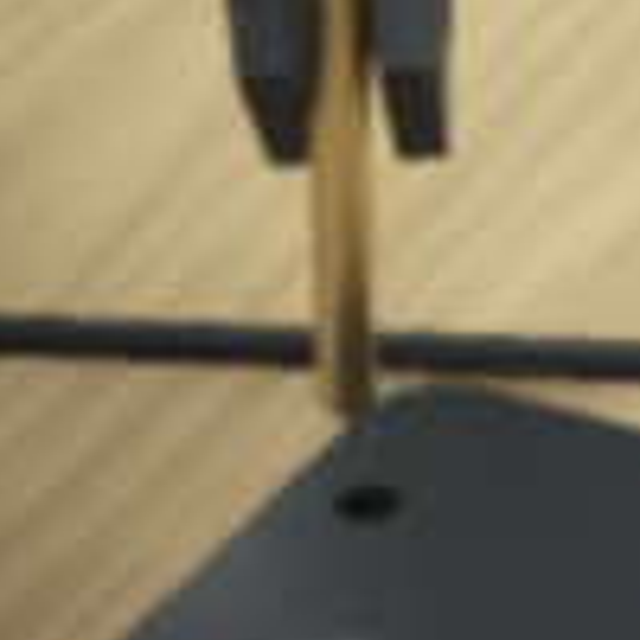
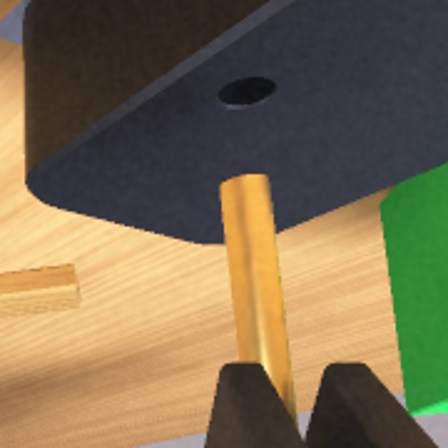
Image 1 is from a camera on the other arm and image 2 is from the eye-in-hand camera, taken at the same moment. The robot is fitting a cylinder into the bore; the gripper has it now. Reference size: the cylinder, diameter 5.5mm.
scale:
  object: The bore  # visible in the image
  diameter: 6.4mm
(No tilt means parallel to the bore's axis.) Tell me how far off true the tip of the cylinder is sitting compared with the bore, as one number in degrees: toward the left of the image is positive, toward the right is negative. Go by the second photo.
3°
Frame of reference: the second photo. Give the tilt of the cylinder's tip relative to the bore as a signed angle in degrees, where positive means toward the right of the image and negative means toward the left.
-3°
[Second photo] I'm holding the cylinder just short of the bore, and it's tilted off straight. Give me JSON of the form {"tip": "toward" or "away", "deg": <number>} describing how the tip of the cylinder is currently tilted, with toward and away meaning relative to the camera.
{"tip": "toward", "deg": 6}
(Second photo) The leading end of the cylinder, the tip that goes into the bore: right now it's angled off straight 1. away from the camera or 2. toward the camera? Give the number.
2
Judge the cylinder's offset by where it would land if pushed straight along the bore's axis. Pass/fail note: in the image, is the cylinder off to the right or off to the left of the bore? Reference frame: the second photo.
Off to the left
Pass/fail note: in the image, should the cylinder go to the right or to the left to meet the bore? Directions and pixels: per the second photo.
To the right
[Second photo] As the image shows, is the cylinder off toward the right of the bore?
No
